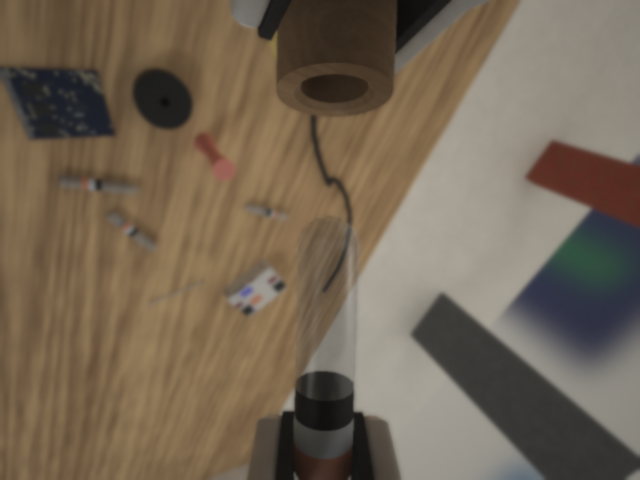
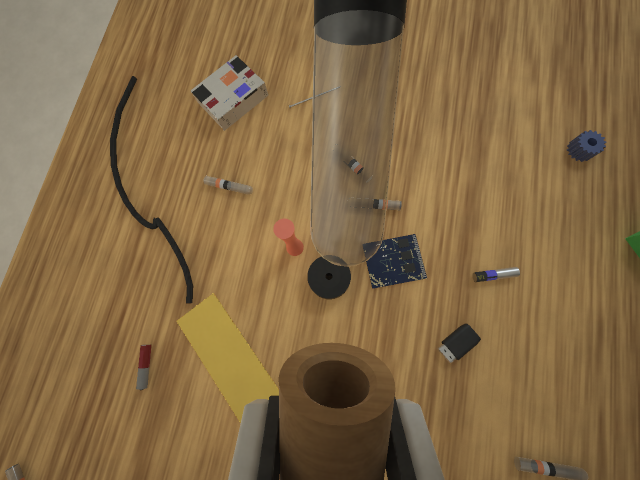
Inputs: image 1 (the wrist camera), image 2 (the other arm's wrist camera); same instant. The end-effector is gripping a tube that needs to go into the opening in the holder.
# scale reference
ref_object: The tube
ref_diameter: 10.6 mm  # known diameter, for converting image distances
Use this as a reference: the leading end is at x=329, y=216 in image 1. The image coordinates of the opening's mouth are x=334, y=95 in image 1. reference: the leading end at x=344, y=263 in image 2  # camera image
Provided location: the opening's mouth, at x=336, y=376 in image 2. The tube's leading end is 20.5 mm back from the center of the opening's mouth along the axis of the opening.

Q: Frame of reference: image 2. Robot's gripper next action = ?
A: It's lined up and straight, so slide it straight in.
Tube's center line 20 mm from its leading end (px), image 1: x=326, y=330
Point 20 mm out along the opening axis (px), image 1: x=330, y=213
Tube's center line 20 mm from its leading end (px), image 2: x=353, y=119
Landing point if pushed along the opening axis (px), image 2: x=338, y=376
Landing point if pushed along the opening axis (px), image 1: x=332, y=94

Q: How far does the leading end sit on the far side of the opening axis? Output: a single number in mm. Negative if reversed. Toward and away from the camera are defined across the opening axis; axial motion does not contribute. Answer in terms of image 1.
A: 0
